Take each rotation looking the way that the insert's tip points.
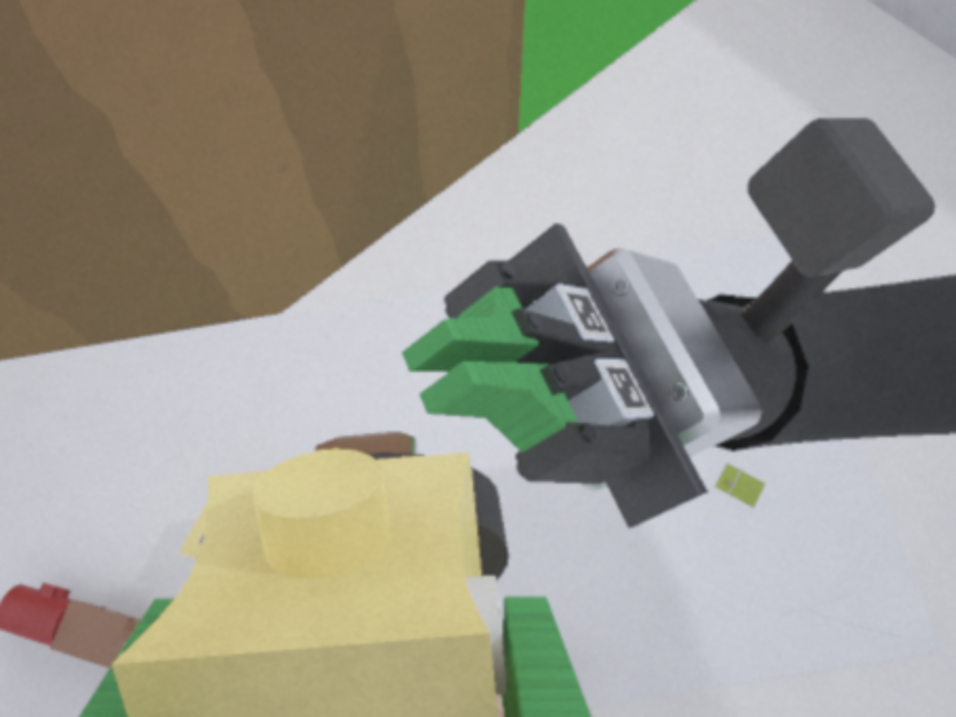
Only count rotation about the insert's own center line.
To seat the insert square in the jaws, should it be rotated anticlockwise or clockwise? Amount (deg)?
clockwise, 6°
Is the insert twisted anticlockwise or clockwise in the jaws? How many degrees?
anticlockwise, 6°
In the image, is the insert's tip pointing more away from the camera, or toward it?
away
